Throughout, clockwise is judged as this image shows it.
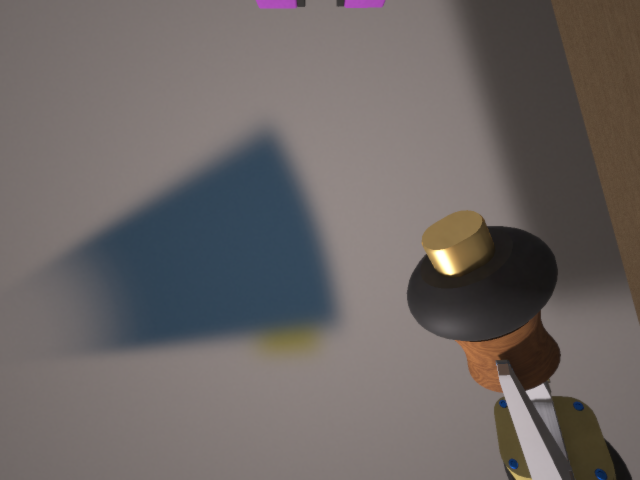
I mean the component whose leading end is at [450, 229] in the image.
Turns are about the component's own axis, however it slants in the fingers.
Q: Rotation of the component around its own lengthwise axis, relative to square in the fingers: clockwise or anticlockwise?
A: Anticlockwise

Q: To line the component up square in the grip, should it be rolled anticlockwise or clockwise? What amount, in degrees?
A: 25° clockwise
